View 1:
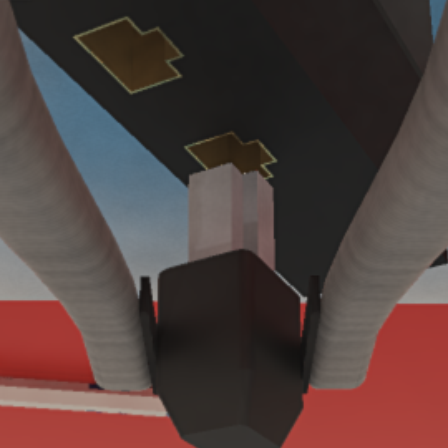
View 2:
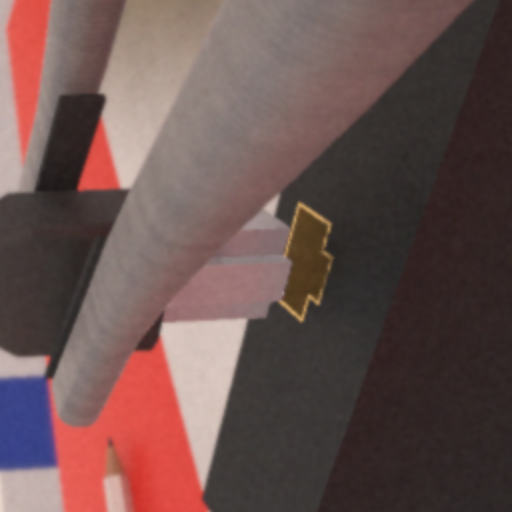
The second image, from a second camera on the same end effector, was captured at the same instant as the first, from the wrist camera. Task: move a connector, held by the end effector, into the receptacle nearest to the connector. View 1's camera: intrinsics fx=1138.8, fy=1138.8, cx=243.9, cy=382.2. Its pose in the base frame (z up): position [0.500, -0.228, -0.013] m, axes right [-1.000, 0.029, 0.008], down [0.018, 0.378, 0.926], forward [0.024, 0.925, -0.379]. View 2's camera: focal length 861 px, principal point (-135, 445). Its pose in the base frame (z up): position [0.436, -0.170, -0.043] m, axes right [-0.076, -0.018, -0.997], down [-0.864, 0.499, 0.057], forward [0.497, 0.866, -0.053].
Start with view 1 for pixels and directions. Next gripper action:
It's lined up and straight, so guide it straight in.
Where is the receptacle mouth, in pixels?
(229, 161)
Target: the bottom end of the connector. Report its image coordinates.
(229, 187)
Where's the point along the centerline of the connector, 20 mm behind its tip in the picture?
(230, 316)
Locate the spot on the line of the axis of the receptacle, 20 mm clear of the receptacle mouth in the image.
(230, 287)
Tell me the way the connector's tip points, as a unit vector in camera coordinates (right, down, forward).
[-0.01, -0.92, 0.38]
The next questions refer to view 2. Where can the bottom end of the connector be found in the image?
(267, 263)
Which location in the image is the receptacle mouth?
(300, 262)
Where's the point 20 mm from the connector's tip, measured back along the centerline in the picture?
(108, 270)
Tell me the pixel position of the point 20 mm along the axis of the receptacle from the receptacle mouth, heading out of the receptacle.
(143, 269)
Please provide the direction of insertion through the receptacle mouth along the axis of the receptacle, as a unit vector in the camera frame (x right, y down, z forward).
[1.00, -0.06, 0.05]
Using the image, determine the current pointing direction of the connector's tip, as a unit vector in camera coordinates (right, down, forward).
[1.00, -0.06, 0.06]
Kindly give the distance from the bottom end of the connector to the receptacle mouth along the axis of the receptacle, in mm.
4
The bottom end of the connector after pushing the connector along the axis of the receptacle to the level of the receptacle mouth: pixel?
(301, 262)
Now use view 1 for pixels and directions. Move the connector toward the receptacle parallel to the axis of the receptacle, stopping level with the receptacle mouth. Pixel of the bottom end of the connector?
(229, 161)
